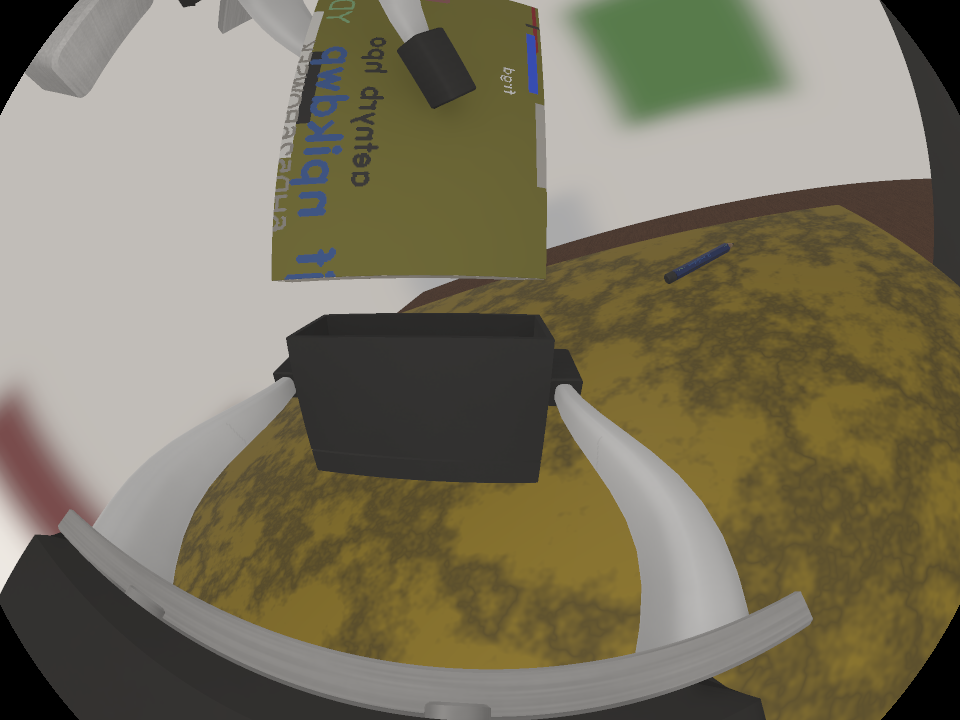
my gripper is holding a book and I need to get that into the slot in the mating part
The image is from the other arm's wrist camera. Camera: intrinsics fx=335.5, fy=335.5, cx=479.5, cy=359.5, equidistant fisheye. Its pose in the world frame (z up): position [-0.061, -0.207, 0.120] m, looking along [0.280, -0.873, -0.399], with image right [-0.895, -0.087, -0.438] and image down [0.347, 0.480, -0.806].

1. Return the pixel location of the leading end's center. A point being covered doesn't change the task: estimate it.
(410, 276)

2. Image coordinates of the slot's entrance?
(418, 323)

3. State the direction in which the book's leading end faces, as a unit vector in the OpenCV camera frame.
[-0.02, 0.98, 0.21]

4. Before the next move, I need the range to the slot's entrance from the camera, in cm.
9.4 cm

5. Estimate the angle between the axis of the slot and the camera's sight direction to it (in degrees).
74.8 degrees

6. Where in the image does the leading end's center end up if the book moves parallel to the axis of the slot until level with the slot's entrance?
(412, 328)

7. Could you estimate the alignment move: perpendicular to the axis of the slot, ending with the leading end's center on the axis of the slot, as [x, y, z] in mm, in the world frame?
[-0.1, -4.5, -0.7]

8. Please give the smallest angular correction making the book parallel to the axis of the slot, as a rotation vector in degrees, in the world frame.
[-9, 0, -4]

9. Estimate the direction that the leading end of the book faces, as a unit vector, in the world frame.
[0.41, 0.29, -0.86]

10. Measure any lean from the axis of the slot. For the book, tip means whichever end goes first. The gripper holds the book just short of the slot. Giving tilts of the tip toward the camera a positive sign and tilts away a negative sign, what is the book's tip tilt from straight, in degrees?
+9.3°

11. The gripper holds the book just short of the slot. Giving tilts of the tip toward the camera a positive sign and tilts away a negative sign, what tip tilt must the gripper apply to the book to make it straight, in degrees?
-9.3°

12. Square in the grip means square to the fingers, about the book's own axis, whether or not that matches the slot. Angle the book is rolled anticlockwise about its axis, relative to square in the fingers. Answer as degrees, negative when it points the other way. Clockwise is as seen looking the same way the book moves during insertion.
-23.1

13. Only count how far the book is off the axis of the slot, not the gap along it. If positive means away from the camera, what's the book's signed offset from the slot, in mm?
-4.3 mm

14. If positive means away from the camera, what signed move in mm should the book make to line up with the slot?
+4.3 mm

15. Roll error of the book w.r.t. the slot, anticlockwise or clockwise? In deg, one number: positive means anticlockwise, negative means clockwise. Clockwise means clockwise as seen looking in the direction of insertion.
+19.1

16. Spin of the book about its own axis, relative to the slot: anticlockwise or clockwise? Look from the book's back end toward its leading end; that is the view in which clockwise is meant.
Anticlockwise

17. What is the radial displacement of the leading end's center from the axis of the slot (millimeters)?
4.6 mm
